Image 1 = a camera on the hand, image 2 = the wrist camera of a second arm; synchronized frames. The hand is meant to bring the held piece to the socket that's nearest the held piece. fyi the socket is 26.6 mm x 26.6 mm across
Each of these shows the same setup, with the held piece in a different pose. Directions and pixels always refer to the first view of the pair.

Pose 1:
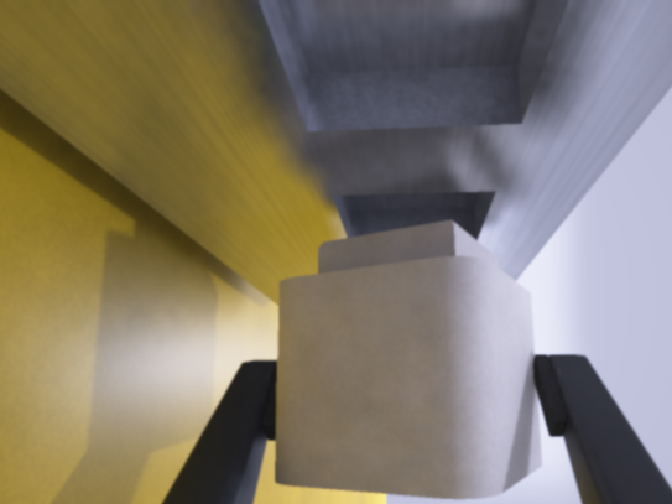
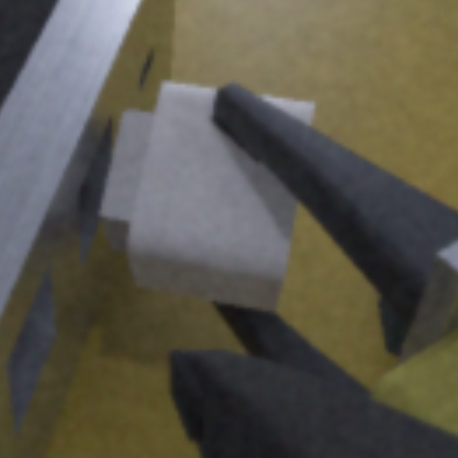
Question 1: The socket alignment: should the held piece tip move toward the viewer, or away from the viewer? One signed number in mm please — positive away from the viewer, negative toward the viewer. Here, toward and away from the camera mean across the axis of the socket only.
-4.6
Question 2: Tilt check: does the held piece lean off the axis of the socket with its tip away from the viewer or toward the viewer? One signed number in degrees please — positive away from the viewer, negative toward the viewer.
-2.1
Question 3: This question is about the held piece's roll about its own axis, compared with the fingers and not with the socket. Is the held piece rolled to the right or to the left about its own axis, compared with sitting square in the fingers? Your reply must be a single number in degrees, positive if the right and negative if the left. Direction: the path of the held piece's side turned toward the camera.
-24.5
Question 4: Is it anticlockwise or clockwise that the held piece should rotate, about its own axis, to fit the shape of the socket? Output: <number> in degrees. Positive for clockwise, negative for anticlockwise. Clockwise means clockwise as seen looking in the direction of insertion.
24.5
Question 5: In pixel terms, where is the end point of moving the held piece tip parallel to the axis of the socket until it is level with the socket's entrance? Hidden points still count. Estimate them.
(412, 231)
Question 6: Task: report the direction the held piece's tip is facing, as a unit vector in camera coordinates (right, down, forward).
[-0.02, -0.98, 0.18]
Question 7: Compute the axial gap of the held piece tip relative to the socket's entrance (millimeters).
3.6

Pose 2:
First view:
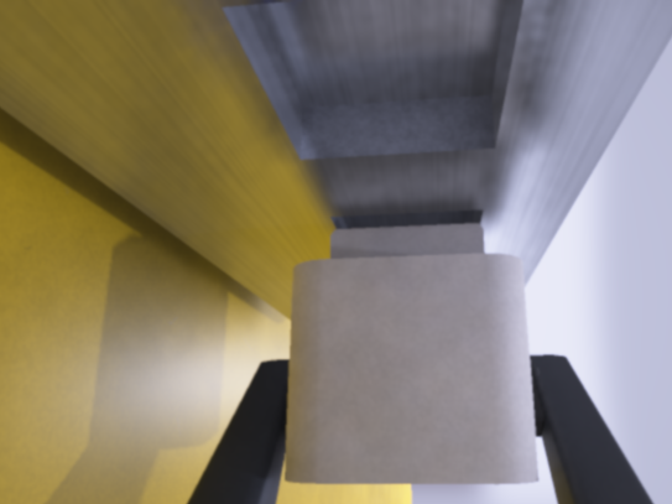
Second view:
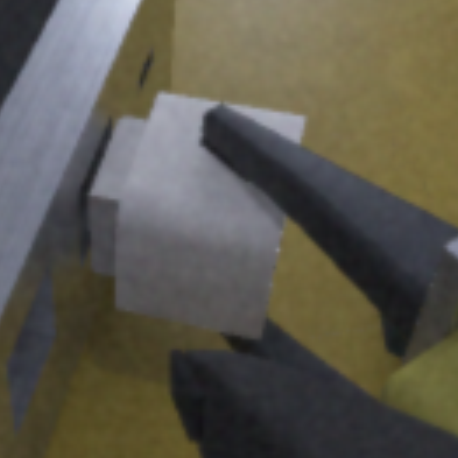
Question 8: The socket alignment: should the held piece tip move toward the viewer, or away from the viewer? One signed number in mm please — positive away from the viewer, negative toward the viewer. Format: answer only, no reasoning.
0.1
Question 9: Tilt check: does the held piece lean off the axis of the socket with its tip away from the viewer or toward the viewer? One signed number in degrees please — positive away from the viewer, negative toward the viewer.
-0.7
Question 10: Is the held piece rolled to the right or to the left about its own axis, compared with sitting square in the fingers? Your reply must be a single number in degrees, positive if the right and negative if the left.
-3.0
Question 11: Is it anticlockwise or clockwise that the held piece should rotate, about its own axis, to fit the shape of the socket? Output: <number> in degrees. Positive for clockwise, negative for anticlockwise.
0.0
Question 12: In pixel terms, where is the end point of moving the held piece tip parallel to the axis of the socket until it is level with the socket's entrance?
(410, 240)
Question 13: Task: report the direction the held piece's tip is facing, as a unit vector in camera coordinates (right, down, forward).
[-0.01, -0.97, 0.24]
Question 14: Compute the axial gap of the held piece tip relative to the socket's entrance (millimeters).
2.0
